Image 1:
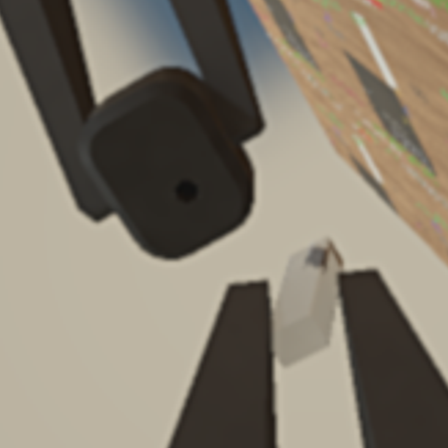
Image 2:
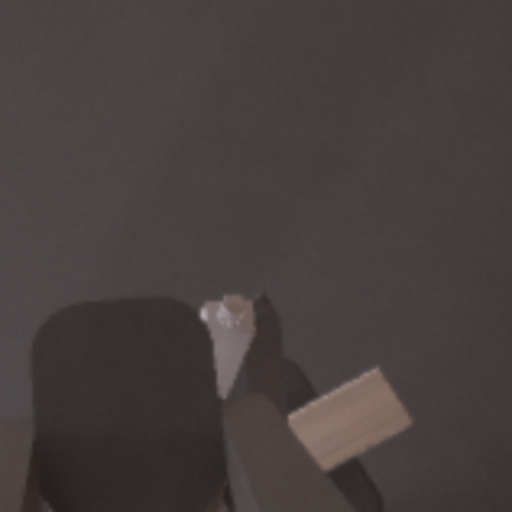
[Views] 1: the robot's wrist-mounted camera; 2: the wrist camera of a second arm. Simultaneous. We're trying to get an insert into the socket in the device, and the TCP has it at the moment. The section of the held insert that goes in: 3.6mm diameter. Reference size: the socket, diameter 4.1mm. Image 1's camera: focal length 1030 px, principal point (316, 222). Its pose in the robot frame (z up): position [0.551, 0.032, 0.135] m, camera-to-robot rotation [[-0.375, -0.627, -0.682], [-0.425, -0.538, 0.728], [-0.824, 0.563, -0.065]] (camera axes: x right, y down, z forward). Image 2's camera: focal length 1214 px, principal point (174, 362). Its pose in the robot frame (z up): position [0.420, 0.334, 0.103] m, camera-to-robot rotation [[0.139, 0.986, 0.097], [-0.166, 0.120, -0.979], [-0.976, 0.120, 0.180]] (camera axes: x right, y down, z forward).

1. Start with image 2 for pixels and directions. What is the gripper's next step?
Tilt the insert's rear end 7.2 deg right and 4.1 deg farther from the camera, pivoting on its tip. Move the insert 13.1 mm left and 19.7 mm closer to the camera. Then slide it straight in.
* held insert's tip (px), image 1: (319, 249)
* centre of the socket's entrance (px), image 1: (187, 191)
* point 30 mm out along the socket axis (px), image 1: (172, 255)
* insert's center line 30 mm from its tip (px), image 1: (300, 328)
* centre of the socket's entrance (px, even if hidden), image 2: (141, 414)
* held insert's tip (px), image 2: (234, 304)
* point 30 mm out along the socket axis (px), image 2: (146, 468)
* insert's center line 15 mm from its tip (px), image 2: (219, 345)
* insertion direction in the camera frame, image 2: [0.00, -0.33, -0.94]
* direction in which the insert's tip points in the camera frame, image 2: [0.12, -0.39, -0.91]
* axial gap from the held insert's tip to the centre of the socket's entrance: 7.1 mm
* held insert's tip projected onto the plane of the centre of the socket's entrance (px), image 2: (236, 285)
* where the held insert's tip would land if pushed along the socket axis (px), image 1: (317, 235)
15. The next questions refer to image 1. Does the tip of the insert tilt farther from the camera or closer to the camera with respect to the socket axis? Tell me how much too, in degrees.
closer, 1.2 deg
